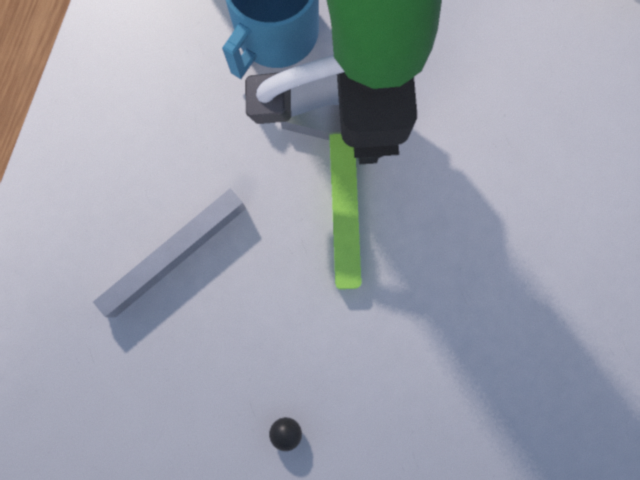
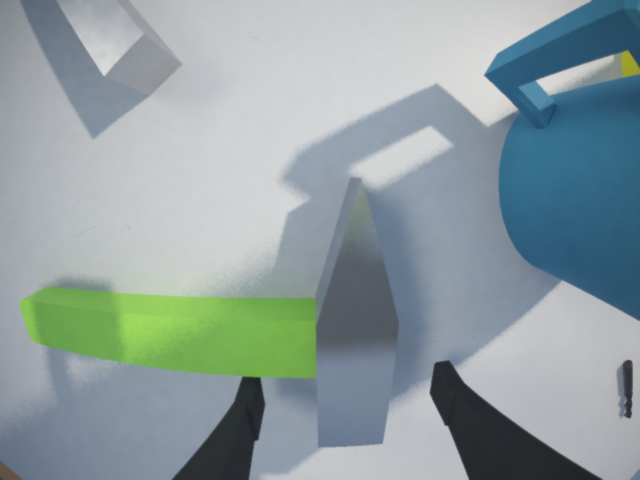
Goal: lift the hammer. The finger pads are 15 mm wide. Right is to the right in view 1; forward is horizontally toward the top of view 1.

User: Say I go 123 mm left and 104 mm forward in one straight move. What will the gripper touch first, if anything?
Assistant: The hammer
